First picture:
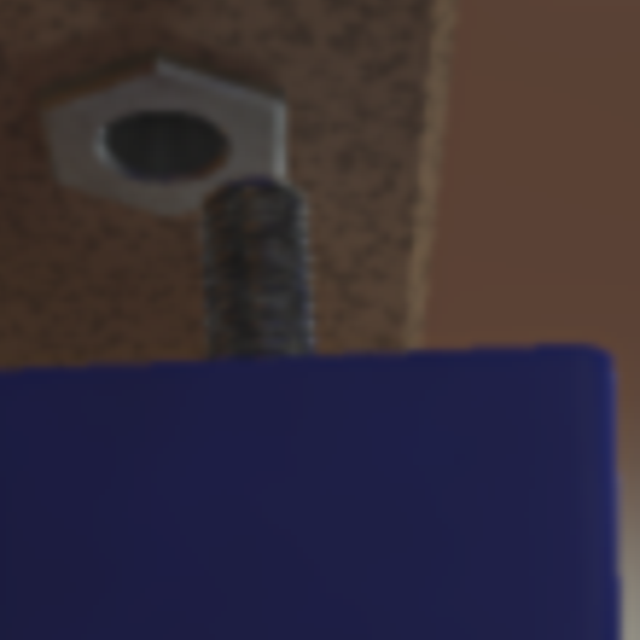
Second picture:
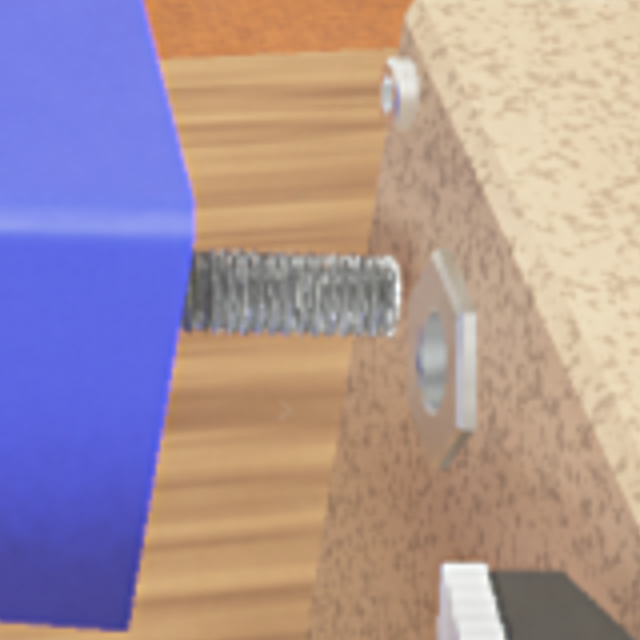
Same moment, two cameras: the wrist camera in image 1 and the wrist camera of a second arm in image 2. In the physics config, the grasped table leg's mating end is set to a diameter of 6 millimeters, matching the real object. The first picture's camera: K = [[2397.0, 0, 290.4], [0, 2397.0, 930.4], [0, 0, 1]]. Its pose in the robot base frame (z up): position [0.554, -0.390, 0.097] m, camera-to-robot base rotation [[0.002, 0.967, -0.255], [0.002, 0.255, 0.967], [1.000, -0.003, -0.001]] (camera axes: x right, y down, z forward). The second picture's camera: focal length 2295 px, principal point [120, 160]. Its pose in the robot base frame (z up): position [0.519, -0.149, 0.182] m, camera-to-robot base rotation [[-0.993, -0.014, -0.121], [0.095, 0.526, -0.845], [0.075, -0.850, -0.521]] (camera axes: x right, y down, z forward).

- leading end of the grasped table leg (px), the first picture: [253, 201]
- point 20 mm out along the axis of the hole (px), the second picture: [142, 362]
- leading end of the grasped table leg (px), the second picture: [389, 297]
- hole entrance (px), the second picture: [430, 360]

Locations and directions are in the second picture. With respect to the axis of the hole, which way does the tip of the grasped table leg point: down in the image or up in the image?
down

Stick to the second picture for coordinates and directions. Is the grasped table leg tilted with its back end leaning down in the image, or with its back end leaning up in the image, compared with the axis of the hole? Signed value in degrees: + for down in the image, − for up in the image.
-2

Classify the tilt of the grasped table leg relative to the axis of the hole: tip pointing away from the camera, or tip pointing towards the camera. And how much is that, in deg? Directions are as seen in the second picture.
1° away

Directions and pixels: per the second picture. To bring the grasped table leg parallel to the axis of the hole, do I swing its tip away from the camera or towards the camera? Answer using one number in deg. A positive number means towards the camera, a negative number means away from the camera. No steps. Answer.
1
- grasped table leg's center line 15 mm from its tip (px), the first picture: [266, 454]
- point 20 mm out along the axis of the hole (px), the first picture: [160, 484]
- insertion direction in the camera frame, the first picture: [0.00, -0.97, 0.24]
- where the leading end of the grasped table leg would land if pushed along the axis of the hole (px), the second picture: [440, 297]

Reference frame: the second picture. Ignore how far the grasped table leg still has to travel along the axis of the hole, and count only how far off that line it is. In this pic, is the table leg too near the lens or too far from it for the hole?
Too near
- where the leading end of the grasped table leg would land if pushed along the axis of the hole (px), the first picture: [253, 143]
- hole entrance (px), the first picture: [164, 148]
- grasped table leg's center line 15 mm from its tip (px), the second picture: [170, 289]
